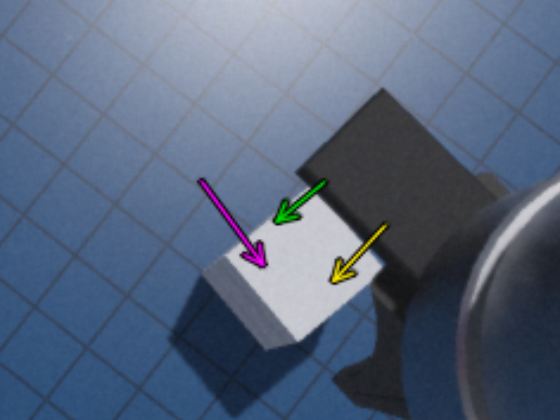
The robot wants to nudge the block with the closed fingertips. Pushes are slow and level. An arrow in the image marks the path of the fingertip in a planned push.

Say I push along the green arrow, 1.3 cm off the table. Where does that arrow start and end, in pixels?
From (324, 182) to (277, 221)

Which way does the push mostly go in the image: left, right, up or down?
left

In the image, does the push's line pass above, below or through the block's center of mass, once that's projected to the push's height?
Above it

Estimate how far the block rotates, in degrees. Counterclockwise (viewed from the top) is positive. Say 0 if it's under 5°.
13
